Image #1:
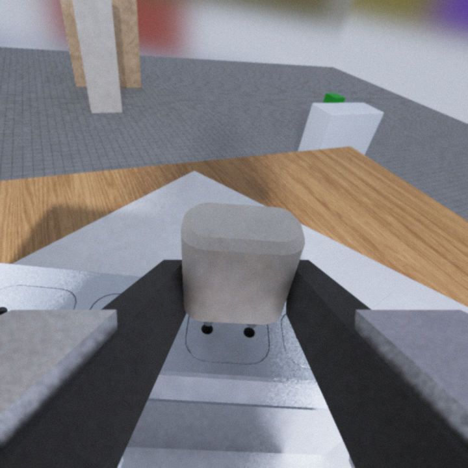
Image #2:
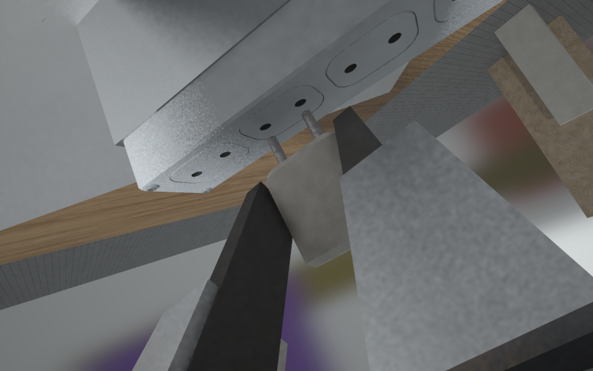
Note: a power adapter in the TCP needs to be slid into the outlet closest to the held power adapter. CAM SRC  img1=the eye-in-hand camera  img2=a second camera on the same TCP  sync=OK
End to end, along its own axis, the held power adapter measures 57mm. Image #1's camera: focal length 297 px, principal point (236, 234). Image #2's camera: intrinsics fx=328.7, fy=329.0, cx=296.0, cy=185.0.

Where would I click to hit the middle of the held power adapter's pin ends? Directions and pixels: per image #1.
(229, 323)
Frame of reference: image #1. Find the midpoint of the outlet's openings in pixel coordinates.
(228, 330)
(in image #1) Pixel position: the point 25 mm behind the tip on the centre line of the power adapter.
(235, 287)
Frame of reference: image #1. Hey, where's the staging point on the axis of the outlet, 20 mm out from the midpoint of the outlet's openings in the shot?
(234, 304)
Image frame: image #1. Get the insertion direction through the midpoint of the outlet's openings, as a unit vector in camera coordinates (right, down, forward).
[-0.15, 0.75, 0.65]
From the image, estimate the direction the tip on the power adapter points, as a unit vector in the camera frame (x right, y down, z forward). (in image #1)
[-0.09, 0.75, 0.65]
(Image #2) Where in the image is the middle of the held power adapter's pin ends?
(287, 125)
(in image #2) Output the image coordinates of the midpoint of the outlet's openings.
(282, 115)
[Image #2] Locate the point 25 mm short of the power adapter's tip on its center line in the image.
(315, 175)
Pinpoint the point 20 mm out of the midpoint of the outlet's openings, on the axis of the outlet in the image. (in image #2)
(301, 155)
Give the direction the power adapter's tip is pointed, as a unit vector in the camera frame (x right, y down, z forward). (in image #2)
[-0.45, -0.85, 0.26]
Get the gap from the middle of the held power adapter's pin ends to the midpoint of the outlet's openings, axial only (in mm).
5.2
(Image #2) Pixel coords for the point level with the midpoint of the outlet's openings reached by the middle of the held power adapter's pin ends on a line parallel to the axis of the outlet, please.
(283, 115)
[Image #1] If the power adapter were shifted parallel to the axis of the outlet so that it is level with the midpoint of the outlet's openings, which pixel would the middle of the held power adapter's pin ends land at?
(228, 329)
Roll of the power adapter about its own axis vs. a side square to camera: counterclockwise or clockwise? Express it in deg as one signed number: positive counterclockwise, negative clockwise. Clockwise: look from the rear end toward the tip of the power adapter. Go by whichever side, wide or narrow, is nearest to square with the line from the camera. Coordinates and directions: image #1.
+6
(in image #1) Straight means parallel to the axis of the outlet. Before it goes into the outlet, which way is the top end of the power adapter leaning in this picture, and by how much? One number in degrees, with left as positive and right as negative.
3°
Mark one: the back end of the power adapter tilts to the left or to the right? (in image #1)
left
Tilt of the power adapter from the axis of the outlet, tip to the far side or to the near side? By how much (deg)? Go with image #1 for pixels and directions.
1 deg to the far side
